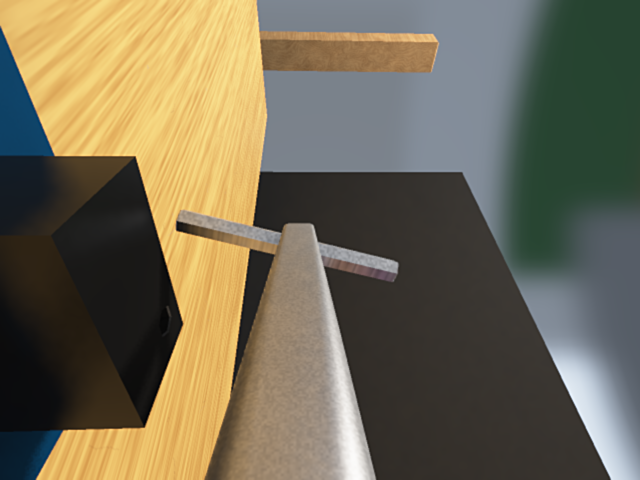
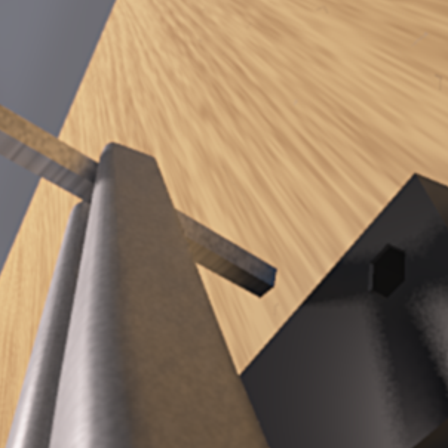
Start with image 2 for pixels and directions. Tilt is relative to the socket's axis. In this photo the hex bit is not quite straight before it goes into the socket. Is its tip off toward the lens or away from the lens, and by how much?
Away from the lens, 12°
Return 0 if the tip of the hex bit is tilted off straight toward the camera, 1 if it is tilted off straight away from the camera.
1
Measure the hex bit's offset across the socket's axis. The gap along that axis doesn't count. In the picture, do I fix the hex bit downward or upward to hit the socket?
Fix it upward in the picture.
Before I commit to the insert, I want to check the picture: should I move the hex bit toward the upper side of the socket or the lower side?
Move it toward the upper side in the picture.
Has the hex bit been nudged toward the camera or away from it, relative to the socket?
Away from it
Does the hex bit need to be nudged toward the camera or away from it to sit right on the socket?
Toward it
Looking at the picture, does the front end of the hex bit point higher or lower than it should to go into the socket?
lower
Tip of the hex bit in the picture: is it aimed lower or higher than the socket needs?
lower
